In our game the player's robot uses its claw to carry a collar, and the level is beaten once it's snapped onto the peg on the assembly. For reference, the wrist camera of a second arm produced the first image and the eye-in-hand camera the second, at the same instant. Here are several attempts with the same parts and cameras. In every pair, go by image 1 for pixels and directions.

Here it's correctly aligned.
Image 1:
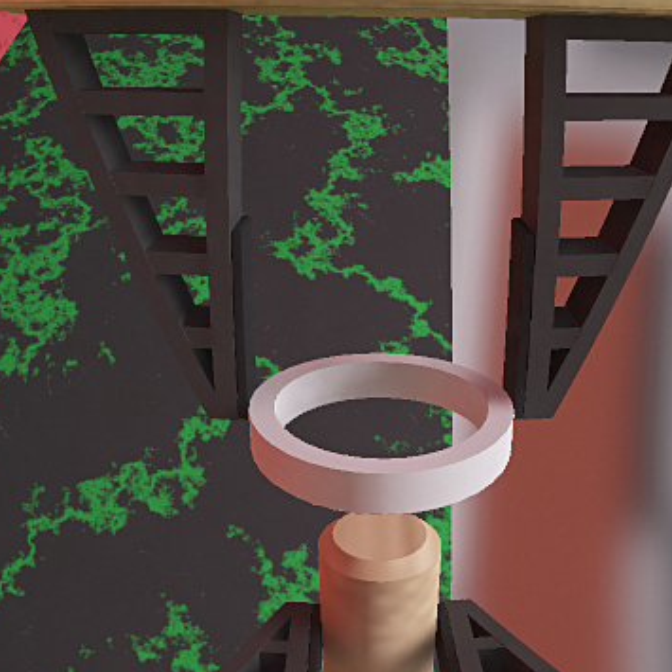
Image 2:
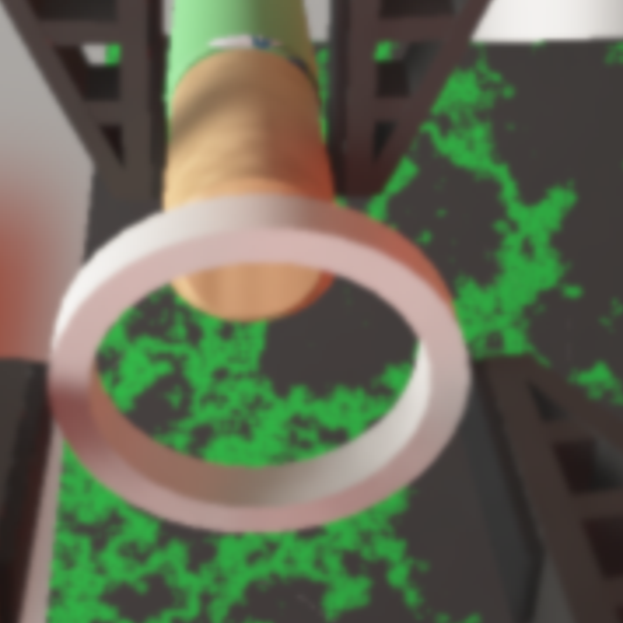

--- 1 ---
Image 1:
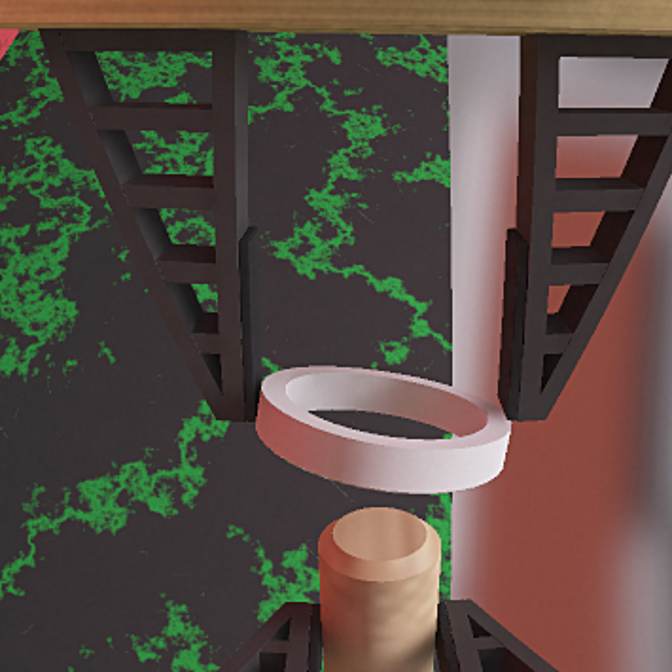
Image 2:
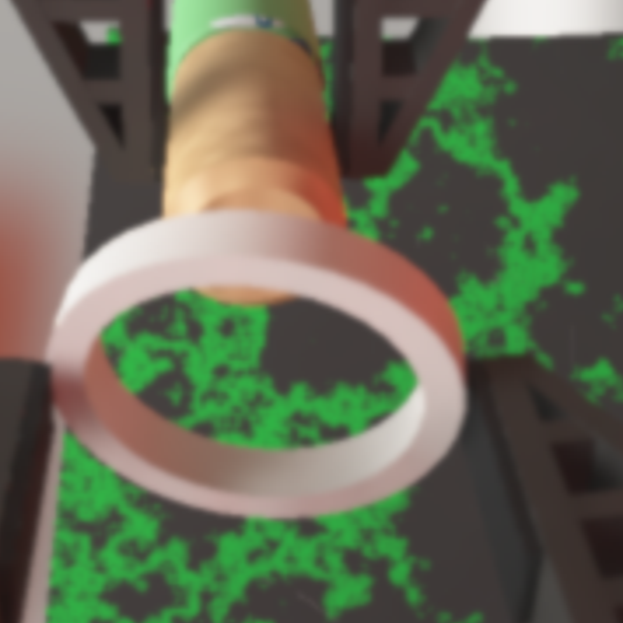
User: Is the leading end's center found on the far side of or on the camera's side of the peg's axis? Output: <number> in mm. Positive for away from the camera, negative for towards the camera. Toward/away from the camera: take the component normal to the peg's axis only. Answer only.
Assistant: +3

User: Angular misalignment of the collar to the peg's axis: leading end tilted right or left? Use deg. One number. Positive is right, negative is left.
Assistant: -9

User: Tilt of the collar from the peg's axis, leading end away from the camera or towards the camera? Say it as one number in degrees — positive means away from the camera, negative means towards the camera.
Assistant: -10
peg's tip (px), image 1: [379, 532]

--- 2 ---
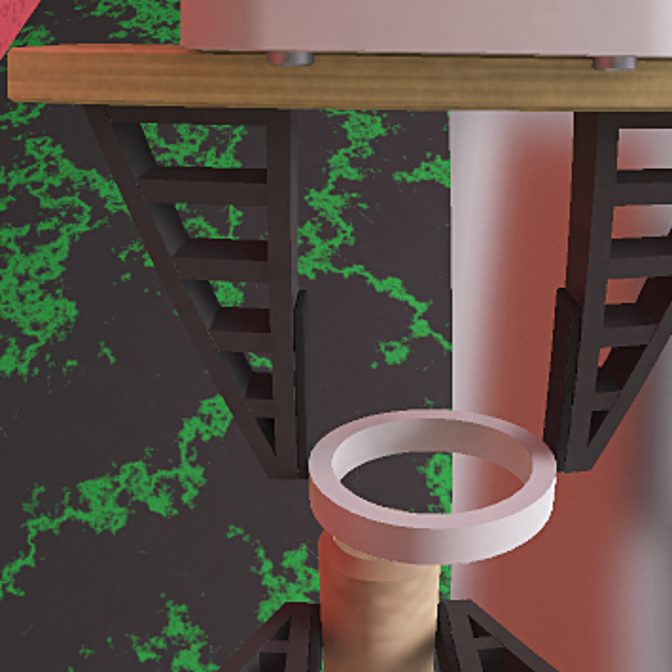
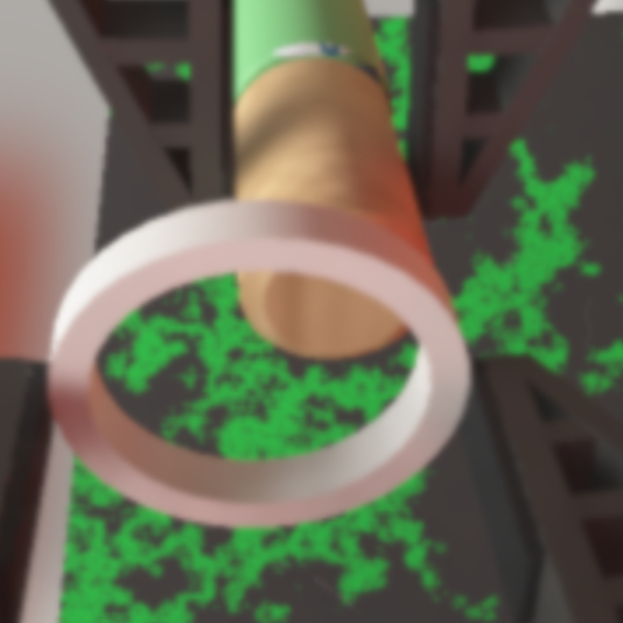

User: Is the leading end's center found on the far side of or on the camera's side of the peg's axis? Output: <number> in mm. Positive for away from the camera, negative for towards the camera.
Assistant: +3

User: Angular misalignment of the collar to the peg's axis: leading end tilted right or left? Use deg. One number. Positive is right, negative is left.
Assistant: 0

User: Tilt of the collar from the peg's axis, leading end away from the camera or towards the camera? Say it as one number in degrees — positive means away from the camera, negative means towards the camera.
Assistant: -2
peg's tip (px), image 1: [379, 532]
